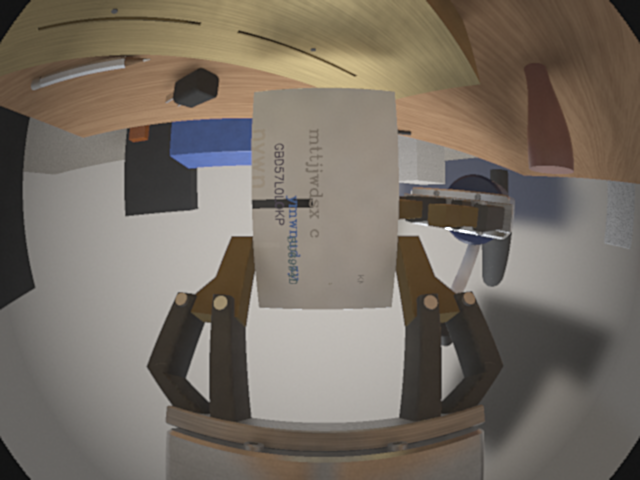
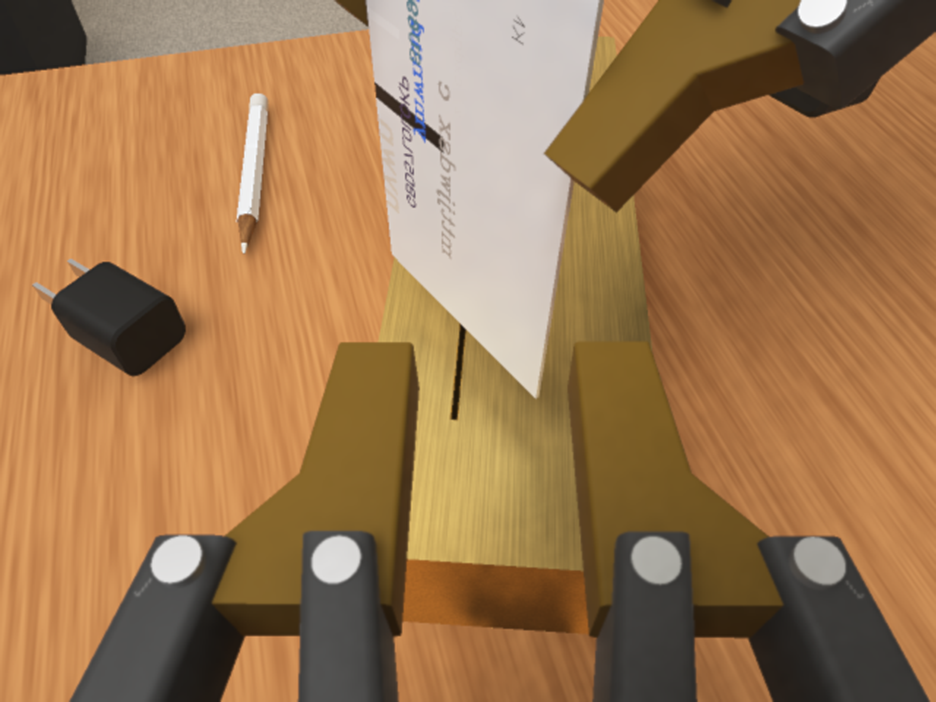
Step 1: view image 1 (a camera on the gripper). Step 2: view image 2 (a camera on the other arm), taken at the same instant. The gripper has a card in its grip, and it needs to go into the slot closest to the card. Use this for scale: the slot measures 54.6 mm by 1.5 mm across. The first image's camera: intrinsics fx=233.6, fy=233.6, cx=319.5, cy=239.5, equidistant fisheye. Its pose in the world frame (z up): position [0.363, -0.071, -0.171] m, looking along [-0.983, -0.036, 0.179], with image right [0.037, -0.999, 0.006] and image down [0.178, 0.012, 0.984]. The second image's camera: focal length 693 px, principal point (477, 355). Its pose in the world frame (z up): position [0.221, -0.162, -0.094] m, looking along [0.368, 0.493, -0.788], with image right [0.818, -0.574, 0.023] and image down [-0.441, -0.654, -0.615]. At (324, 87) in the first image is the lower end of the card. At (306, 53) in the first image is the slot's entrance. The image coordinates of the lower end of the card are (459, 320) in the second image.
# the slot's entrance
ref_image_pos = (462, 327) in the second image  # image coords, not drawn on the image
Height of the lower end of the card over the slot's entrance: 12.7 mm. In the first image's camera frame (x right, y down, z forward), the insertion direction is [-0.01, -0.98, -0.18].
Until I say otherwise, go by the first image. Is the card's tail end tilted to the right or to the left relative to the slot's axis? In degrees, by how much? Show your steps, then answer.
Leading end at (324, 87)
50 mm back along its center line: (325, 218)
If it were straight, that would be at (325, 218)
The difference has a component of 0.0 px to the right
At about 2.78 px/mm, that's 0.0 / 2.78 = 0.0 mm
Its tail end leans asin(0.0 / 50) = 0° that way
Answer: 0°

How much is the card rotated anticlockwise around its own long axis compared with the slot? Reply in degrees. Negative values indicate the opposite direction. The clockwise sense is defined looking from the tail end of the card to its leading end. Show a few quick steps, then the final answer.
Across its leading end, its midline runs from (257, 91) to (390, 91)
Matched to the slot, that would run from (263, 68) to (367, 105)
So it's rolled about 42° anticlockwise
Answer: +42

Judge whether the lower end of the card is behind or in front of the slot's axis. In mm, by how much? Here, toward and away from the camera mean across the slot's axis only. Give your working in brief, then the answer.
The first image: leading end at (324, 87), slot at (306, 53)
The second image: leading end at (459, 320), slot at (462, 327)
Let g be the gap along the axis, d the offset away from the first image's camera, and s the offset to the right in the first image
s ≈ 6.6 mm
In the first image it looks 13.5 mm out along the axis: 0.82 g + 0.58 d - 0.02 s = 13.5
In the second image it looks 1.6 mm out along the axis: 0.65 g - 0.45 d - 0.62 s = 1.6
Solving: g = 12.6 mm, d = 5.6 mm
Answer: Behind, 5.6 mm
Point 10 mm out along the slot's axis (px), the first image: (306, 74)
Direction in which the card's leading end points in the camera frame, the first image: [-0.01, -0.98, -0.18]
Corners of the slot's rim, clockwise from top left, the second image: (467, 254), (472, 254), (457, 416), (451, 415)
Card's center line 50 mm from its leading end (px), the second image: (460, 129)
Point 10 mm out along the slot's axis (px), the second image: (463, 300)
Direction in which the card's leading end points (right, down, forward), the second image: [-0.02, 0.61, 0.79]
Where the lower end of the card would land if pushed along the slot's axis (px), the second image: (459, 354)
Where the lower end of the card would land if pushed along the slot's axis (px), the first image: (324, 61)
